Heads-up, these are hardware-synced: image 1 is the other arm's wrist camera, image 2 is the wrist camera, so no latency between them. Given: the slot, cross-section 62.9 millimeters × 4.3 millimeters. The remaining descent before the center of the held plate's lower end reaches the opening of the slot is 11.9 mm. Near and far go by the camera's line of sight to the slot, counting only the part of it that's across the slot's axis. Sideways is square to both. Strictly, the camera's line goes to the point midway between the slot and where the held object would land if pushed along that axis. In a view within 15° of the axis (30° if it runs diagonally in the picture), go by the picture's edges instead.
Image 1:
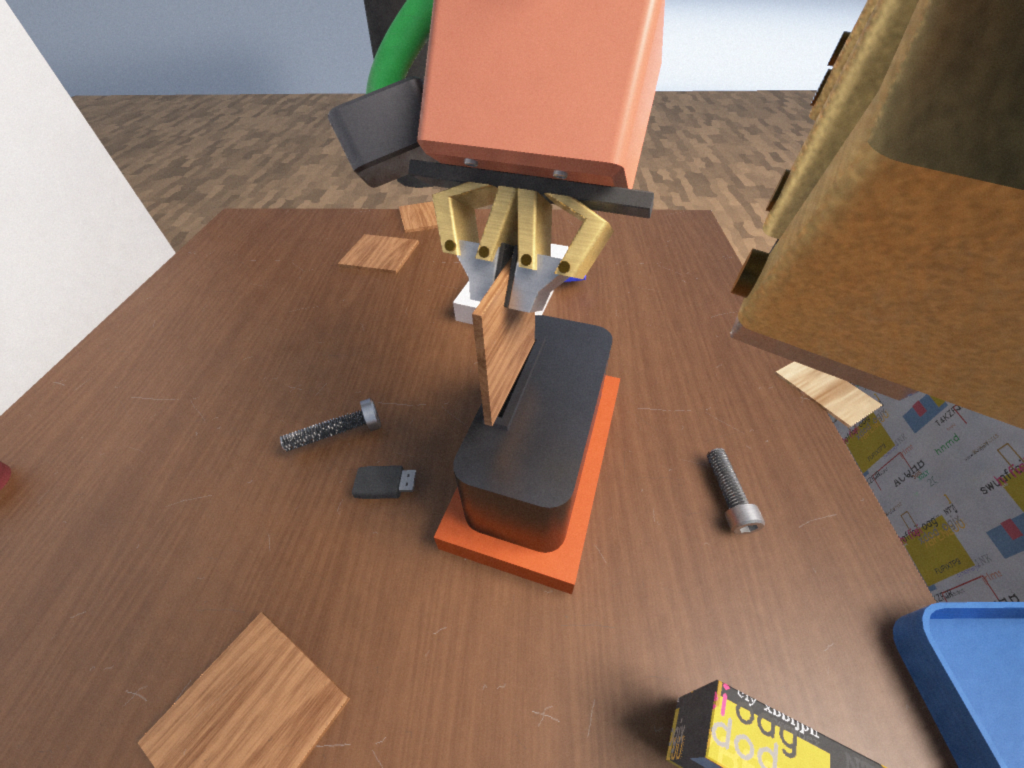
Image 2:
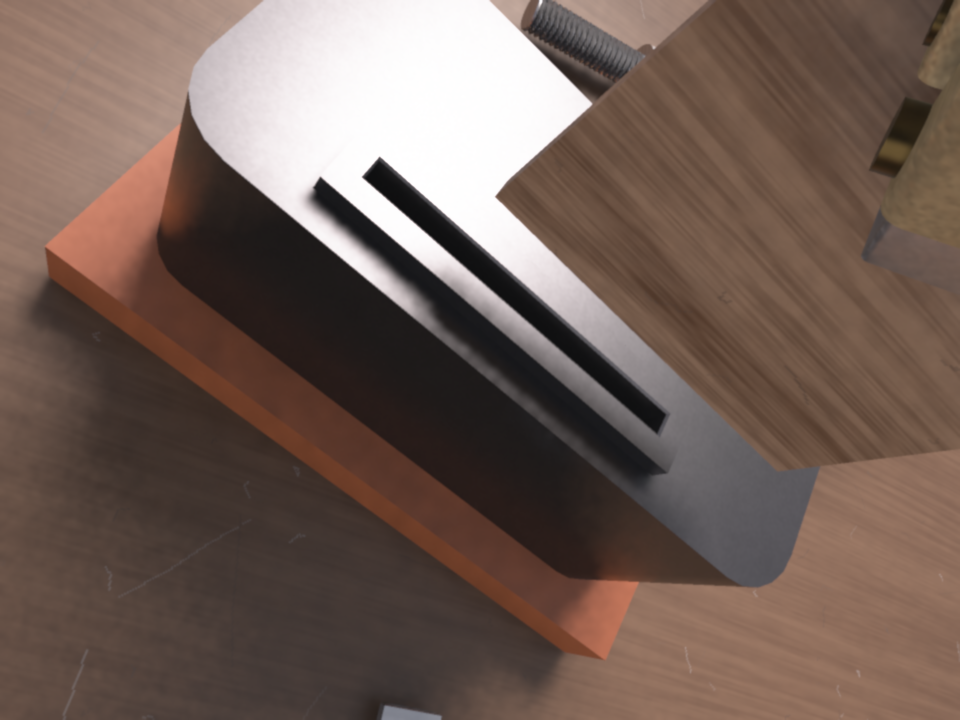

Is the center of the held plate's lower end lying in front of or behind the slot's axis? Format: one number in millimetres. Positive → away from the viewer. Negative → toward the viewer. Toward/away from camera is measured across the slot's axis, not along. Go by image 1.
-15.1
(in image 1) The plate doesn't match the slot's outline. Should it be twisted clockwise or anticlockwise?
anticlockwise
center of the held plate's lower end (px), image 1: (511, 379)
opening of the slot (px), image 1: (516, 373)
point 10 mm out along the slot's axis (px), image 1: (516, 361)
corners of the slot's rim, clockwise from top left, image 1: (529, 337), (536, 338), (501, 417), (494, 415)
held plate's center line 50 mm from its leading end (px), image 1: (509, 301)
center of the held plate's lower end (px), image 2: (649, 334)
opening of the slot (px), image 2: (527, 304)
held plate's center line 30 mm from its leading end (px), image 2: (822, 266)
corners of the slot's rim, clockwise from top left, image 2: (380, 159), (668, 413), (659, 434), (364, 177)
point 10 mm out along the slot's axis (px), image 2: (563, 284)
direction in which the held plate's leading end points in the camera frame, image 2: [-0.47, 0.22, 0.86]
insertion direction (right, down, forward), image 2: [-0.47, 0.22, 0.86]
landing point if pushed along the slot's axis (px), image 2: (601, 353)
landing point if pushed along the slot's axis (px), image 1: (512, 394)
